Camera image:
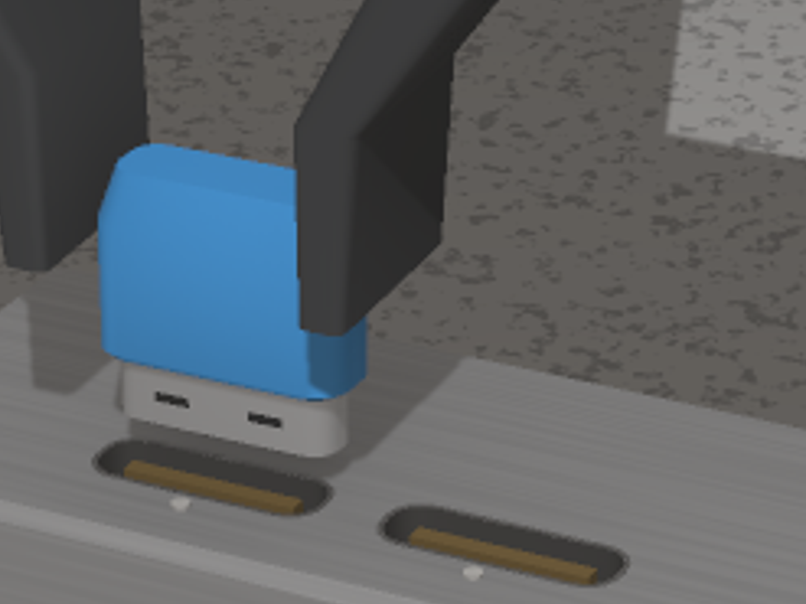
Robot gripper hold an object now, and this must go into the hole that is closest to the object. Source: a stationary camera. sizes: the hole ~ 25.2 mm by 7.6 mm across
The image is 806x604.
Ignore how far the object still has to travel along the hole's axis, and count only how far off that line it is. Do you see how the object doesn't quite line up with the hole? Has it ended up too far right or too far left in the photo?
It's ended up too far right.

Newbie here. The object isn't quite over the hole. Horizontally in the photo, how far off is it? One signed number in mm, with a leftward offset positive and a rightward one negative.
-2.5 mm

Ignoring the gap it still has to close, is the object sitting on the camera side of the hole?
No

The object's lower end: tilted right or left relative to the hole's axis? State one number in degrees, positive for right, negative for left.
-1

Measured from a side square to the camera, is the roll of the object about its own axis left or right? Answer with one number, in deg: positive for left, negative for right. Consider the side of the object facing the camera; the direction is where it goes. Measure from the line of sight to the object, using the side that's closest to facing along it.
29

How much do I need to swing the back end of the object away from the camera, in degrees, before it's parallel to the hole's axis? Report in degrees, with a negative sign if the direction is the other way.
-2

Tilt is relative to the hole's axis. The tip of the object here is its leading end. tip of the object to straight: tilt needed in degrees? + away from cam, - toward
+2°

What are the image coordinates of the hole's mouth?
(212,477)

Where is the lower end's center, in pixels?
(235,426)

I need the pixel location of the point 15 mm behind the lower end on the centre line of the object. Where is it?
(232,290)

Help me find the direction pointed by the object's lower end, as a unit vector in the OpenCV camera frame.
[0.01, 0.85, 0.52]

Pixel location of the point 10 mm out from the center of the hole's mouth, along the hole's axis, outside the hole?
(208,389)

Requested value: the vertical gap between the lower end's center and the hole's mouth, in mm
4.1

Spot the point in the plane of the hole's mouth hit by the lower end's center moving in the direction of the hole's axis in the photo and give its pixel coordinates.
(236,461)

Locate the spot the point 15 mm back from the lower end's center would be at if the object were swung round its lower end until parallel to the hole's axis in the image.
(229,292)
